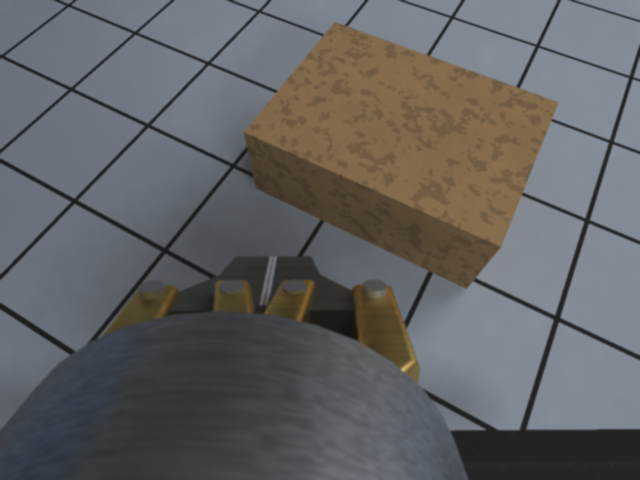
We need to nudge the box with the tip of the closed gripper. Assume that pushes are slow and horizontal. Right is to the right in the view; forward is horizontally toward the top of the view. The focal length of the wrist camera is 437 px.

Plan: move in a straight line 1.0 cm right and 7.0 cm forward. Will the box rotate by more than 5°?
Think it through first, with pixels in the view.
The push goes from (274, 290) to (315, 82).
In the view, it goes mostly up.
The center of mass is at (397, 148). Projected to the push's height, it's at (398, 142).
The push's line passes left of the center of mass.
Pushing up, left of the center of mass, turns it clockwise.
Answer: Yes.
